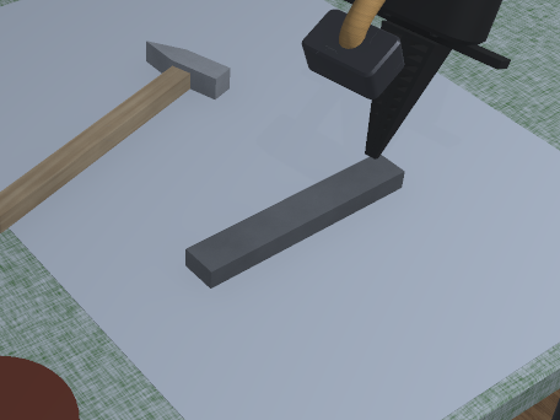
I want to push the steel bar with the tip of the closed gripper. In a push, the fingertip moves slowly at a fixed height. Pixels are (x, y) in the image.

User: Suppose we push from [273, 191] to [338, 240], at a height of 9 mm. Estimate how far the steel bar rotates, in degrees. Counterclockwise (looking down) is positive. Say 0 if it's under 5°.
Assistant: -29
